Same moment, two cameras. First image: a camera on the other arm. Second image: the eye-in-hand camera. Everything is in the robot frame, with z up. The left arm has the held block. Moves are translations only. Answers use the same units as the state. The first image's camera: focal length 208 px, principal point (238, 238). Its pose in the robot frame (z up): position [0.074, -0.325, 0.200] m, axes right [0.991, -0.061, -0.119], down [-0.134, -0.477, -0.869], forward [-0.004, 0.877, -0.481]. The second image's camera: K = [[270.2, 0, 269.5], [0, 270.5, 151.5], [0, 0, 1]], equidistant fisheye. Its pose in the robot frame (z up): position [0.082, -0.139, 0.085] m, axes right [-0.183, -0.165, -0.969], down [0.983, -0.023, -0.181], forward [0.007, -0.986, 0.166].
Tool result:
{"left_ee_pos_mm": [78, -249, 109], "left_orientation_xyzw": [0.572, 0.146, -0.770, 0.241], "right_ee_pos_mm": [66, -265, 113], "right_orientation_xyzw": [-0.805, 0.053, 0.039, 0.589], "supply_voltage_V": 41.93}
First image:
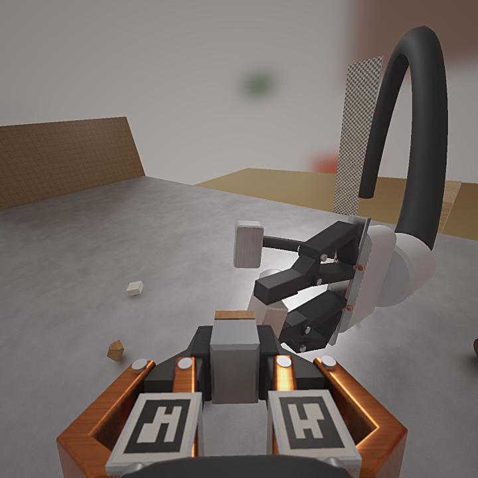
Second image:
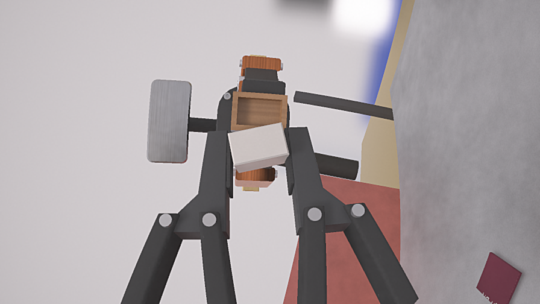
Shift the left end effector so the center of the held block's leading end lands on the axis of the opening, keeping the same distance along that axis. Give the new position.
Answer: [59, -248, 111]
